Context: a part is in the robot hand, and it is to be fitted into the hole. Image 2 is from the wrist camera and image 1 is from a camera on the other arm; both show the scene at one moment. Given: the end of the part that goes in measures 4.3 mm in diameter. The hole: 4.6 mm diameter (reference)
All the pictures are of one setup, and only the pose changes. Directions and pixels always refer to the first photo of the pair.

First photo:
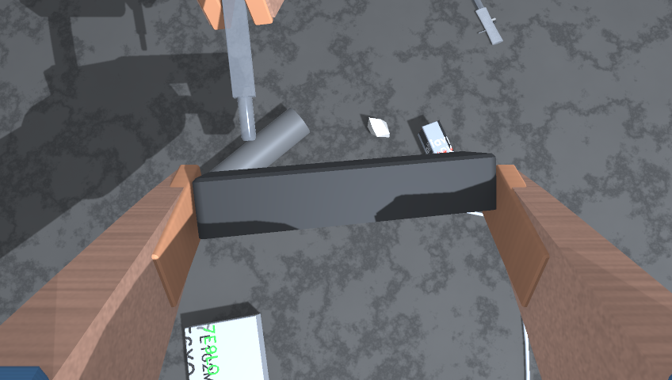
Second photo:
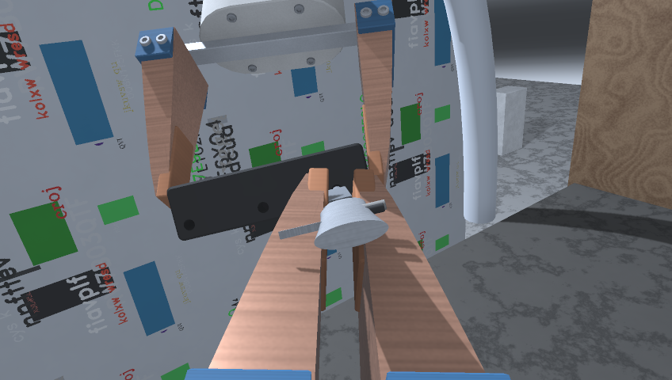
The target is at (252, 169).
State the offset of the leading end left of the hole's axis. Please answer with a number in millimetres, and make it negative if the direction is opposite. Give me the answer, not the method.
0.0

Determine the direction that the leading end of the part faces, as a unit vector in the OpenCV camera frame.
[0.08, 0.99, 0.13]

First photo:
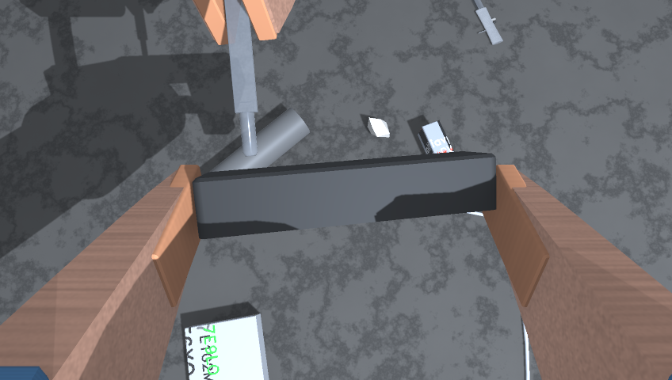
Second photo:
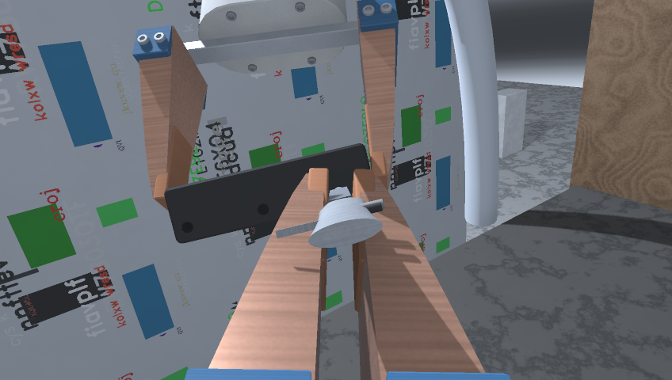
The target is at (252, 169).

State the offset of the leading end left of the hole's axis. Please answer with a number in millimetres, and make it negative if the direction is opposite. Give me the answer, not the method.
0.0

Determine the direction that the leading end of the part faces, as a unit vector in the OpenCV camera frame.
[0.06, 0.99, 0.13]

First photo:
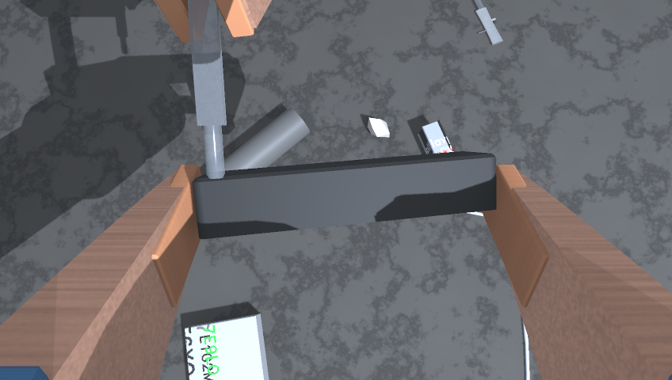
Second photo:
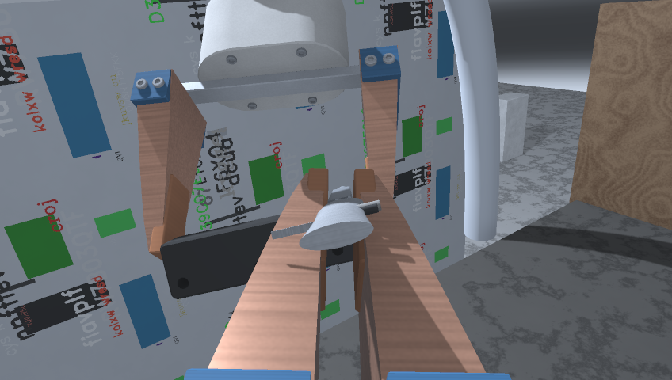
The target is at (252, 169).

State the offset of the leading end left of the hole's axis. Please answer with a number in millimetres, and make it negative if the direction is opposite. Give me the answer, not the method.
9.7

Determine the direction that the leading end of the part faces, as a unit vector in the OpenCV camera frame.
[0.03, 0.99, 0.14]
